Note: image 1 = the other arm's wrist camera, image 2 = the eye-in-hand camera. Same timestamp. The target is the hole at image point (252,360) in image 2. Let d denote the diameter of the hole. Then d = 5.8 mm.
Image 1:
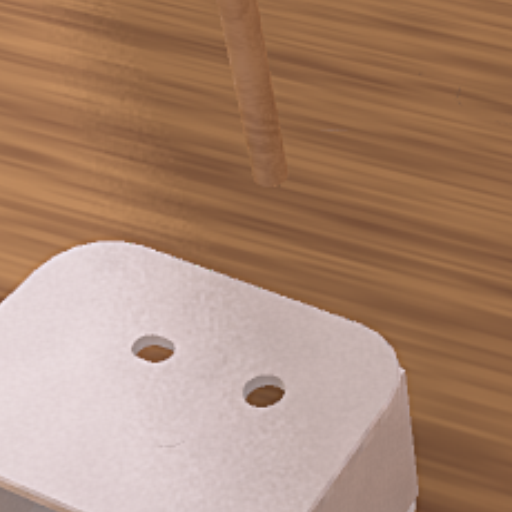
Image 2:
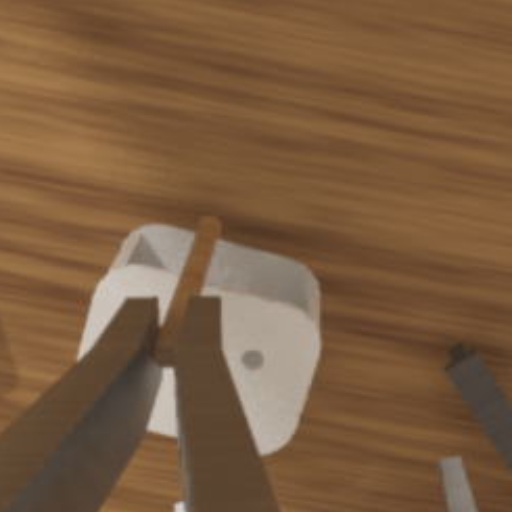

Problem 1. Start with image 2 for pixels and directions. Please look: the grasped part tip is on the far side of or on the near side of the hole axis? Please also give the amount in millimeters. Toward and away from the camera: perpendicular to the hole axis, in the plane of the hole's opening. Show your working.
Image 2: tip at (210, 225), hole at (252, 360)
Image 1: tip at (271, 178), hole at (264, 390)
Let g be the gap along the axis, d the offset away from image 2's camera, and s the offset to the right in image 2
s ≈ -17.1 mm
In image 2 it looks -29.9 mm out along the axis: 0.46 g + 0.89 d + 0.07 s = -29.9
In image 1 it looks 30.7 mm out along the axis: 0.67 g - 0.58 d - 0.46 s = 30.7
Solving: g = 4.3 mm, d = -34.5 mm
Answer: 34.5 mm to the near side

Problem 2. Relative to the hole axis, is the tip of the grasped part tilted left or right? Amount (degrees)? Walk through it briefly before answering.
Tip at (210, 225)
50 mm back along its center line: (181, 313)
If it were straight, that would be at (181, 313)
The difference has a component of 0.0 px left
At about 5.44 px/mm, that's 0.0 / 5.44 = 0.0 mm
Its tail end leans asin(0.0 / 50) = 0° that way
Answer: 0 degrees
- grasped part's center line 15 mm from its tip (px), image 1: (255, 96)
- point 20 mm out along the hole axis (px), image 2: (247, 401)
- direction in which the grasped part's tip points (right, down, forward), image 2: [-0.02, -0.22, 0.97]
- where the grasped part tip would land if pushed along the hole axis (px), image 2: (212, 219)
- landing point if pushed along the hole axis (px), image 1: (275, 200)

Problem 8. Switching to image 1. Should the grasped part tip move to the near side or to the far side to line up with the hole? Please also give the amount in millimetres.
37.9 mm to the near side

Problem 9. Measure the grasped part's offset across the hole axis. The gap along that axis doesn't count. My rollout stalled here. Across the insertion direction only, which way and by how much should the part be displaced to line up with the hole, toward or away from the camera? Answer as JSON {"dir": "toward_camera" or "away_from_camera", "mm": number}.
{"dir": "toward_camera", "mm": 37.9}
